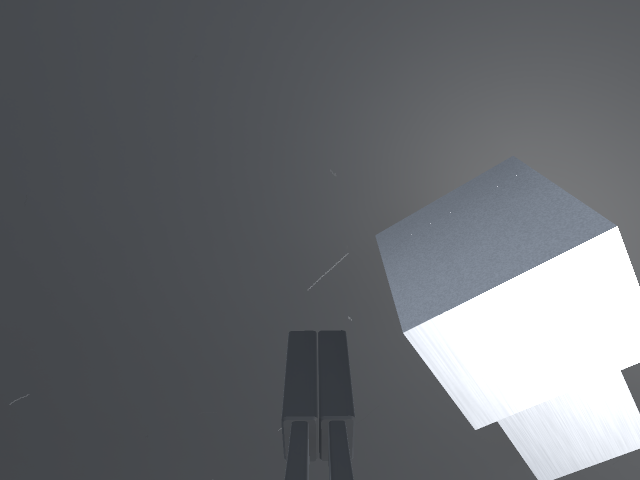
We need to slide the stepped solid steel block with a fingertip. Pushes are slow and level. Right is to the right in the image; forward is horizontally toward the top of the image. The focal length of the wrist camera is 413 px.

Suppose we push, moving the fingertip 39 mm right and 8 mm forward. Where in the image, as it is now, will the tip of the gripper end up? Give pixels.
(456, 326)

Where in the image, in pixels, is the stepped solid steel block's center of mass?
(519, 329)

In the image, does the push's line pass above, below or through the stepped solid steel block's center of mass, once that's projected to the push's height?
Above it

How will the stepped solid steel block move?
It slides, and turns clockwise by about 10° (seen from above).

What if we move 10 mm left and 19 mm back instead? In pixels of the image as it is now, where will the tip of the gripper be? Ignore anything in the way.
(287, 396)

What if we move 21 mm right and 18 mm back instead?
(385, 392)

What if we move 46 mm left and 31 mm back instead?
(175, 424)

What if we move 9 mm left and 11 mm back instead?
(289, 377)

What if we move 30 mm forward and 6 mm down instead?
(317, 251)
